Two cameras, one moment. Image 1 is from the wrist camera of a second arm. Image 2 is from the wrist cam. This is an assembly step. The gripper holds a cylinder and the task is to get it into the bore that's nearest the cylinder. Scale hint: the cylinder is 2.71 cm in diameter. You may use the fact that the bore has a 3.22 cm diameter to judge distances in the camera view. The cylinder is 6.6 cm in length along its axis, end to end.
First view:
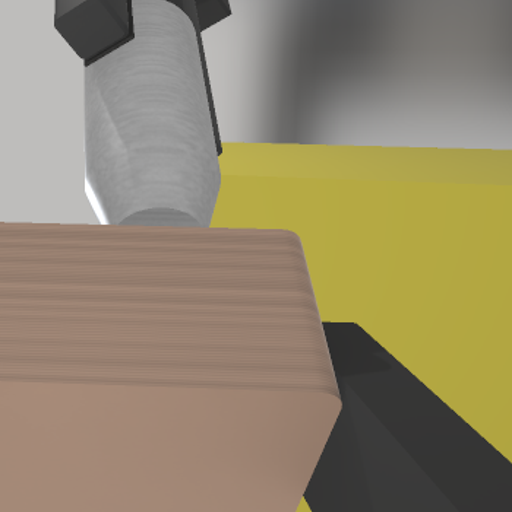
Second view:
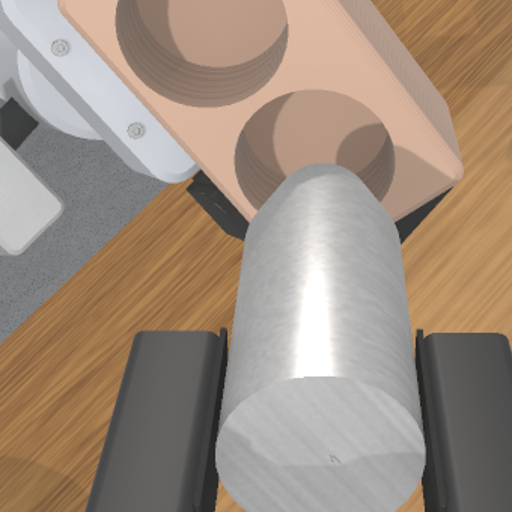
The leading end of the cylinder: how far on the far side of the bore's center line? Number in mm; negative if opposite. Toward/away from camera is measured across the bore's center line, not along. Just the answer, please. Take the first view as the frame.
1.0
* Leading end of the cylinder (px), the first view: (157, 241)
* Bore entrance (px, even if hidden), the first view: (152, 298)
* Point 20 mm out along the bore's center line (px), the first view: (146, 218)
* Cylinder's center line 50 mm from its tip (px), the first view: (143, 86)
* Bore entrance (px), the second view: (314, 163)
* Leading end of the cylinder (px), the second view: (322, 205)
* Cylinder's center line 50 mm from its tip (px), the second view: (321, 377)
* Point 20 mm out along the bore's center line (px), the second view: (313, 214)
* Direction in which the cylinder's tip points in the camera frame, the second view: [-0.01, -0.47, 0.88]
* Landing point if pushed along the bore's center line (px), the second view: (323, 168)
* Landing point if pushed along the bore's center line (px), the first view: (162, 301)
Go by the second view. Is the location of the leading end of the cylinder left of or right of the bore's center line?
Right
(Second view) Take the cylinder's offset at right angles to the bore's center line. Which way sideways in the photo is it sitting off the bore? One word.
right
